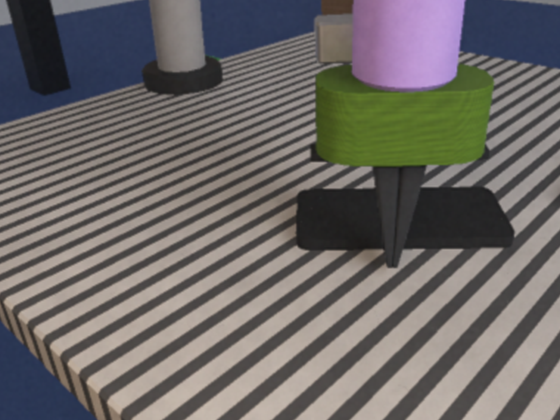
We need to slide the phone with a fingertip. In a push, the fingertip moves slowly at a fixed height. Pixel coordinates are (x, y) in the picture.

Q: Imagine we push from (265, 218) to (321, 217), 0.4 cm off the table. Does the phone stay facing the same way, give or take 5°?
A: Yes
